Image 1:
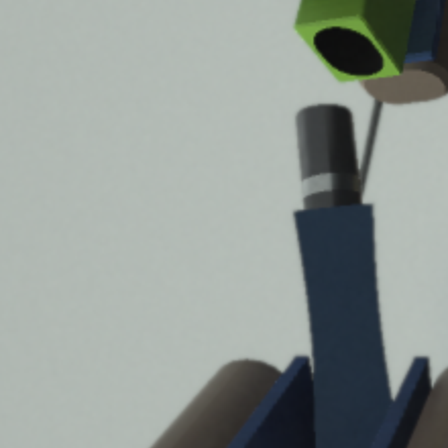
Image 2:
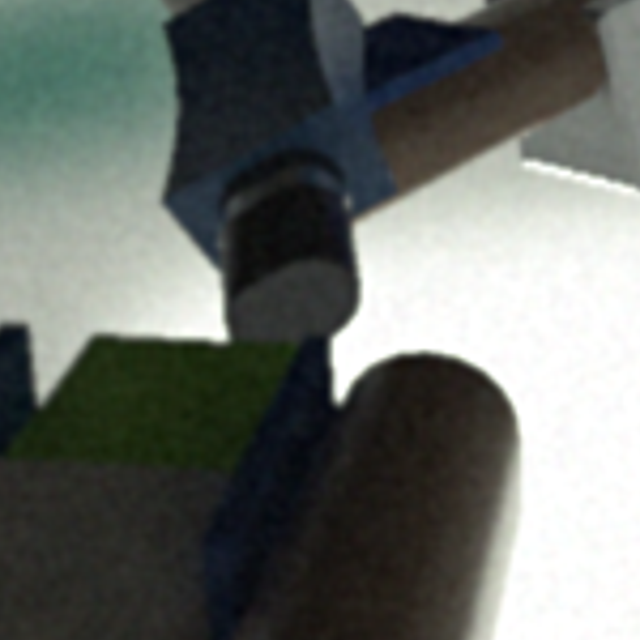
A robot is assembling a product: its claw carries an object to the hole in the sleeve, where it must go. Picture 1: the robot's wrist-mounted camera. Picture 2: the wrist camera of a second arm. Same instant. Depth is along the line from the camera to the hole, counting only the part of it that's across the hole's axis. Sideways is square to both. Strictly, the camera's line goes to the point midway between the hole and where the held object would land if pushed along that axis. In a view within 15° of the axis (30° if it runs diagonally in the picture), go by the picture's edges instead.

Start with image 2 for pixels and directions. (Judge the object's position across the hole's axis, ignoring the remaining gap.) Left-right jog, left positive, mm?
3 mm

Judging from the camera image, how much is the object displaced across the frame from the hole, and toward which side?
3 mm toward the right

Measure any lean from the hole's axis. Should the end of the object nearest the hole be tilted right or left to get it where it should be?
left

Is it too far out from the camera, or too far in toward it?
Too far in toward the camera, 2 mm.
